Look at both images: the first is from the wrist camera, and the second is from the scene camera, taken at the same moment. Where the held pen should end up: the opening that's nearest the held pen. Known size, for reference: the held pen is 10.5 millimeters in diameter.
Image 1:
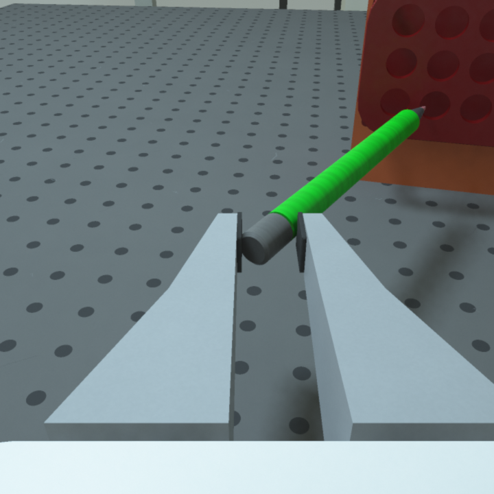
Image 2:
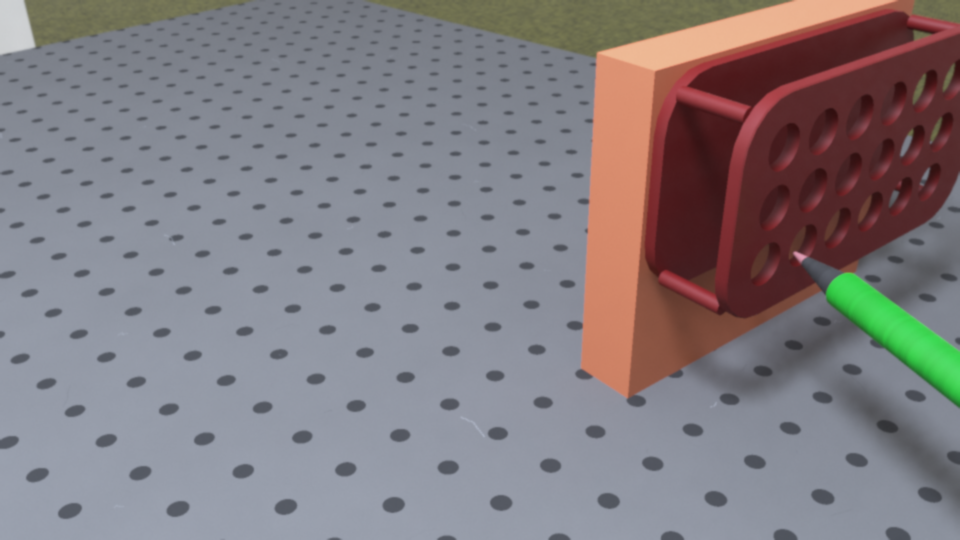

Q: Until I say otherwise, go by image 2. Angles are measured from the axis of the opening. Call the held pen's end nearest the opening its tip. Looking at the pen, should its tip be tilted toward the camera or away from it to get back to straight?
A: toward
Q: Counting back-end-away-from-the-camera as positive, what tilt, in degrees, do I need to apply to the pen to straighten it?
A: 17 degrees
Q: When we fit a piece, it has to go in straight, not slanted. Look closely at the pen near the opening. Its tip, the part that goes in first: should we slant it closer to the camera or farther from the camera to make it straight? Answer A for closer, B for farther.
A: A
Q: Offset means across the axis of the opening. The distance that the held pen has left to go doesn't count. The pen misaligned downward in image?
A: Yes
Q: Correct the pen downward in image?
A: No
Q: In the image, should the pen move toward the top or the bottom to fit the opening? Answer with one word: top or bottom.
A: top
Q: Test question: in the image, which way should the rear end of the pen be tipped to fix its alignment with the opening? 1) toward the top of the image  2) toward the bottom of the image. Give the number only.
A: 1
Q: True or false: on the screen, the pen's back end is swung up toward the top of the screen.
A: False
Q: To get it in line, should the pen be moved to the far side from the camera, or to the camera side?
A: To the far side from the camera, 3.2 mm.
